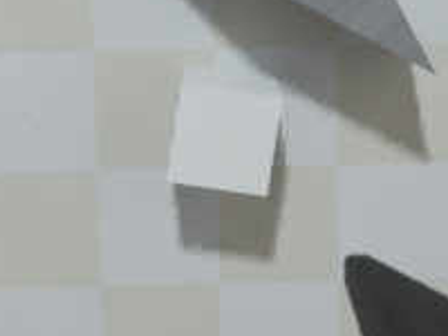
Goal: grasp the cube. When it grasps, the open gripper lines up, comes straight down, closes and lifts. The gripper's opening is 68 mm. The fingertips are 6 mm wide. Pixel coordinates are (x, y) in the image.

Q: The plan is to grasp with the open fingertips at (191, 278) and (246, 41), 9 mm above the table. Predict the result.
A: It's held firmly, and lifts cleanly.
